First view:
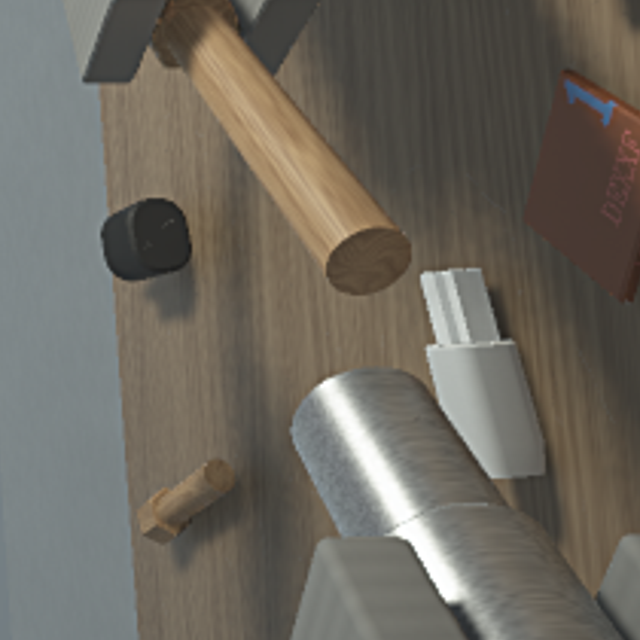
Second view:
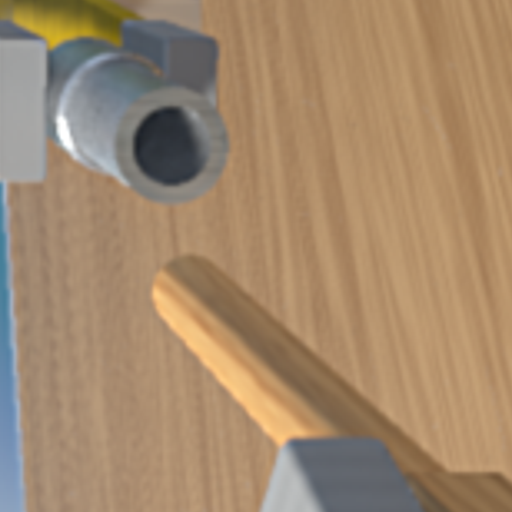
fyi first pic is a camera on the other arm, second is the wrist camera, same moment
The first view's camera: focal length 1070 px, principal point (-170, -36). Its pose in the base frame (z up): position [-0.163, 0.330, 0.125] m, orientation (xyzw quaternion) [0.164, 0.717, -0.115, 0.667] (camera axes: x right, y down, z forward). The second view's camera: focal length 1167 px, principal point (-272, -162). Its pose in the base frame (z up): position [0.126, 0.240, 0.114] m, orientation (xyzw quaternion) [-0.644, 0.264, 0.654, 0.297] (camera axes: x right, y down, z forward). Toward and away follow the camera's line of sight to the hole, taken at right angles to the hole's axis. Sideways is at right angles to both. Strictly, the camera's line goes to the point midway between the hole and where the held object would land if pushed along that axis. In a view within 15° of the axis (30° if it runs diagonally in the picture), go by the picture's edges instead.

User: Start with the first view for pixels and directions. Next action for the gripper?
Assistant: Swing the gripped peg's tail end 2.2 deg away from the camera, pivoting on its tip. Move the gripped peg 11.1 mm left and 15.3 mm away from the camera. Then guide it straight in.
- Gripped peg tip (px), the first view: (368, 261)
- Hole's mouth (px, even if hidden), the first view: (362, 420)
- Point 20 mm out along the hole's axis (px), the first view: (294, 307)
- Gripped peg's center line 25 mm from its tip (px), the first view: (279, 143)
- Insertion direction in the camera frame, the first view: [0.02, 0.40, -0.92]
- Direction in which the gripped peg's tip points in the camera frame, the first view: [0.05, 0.42, -0.91]
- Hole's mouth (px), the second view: (171, 145)
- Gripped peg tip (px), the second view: (189, 291)
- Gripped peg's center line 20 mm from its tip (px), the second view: (255, 356)
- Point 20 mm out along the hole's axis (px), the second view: (237, 185)
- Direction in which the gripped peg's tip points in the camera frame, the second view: [-0.01, -0.02, 1.00]
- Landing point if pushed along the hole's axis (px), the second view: (170, 274)
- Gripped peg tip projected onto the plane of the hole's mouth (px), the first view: (395, 298)

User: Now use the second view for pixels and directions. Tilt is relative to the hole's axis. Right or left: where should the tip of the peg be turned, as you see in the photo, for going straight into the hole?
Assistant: left
